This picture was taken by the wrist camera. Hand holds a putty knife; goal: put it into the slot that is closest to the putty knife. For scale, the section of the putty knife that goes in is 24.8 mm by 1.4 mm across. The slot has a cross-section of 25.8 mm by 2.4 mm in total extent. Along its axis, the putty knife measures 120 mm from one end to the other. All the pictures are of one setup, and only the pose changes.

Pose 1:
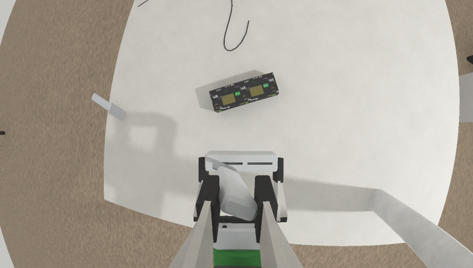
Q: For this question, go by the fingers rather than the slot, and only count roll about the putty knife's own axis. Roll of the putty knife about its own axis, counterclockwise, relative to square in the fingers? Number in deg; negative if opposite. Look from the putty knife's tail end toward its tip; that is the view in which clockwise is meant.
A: -24
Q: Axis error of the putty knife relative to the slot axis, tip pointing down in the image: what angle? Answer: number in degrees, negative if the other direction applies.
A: 0
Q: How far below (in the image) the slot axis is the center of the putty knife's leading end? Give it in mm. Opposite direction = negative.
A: -0.2
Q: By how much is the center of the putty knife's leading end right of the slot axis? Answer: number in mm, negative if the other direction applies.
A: -6.2
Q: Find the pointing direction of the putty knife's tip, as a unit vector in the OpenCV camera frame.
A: [-0.12, -0.04, 0.99]

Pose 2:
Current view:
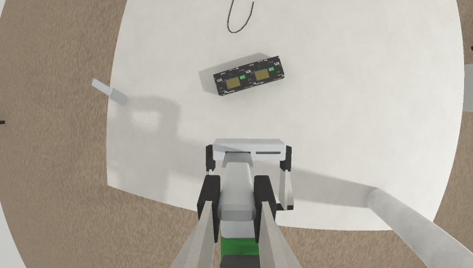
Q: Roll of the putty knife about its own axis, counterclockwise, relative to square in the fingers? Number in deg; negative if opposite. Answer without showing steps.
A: 0
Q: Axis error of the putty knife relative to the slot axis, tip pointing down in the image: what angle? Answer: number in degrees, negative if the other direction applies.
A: 0
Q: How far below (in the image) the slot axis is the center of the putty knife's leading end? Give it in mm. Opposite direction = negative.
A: +0.2
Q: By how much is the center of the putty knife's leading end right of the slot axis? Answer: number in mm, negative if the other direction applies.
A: -0.1
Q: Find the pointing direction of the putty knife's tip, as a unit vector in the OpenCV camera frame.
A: [0.01, -0.15, 0.99]

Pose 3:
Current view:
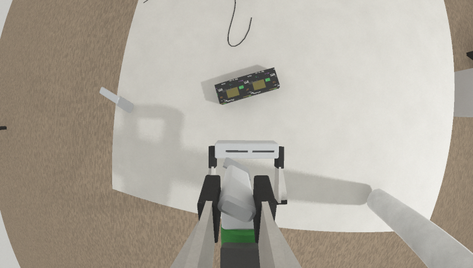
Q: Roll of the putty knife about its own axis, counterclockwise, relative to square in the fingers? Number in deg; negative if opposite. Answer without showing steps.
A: -27
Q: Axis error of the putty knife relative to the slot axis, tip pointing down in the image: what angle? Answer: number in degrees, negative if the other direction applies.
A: +2
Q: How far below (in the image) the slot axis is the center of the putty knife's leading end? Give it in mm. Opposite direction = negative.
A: +6.2
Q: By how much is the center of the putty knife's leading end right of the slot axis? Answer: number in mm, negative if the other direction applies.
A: +0.4
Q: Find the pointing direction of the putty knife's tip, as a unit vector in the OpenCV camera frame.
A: [0.00, -0.05, 1.00]
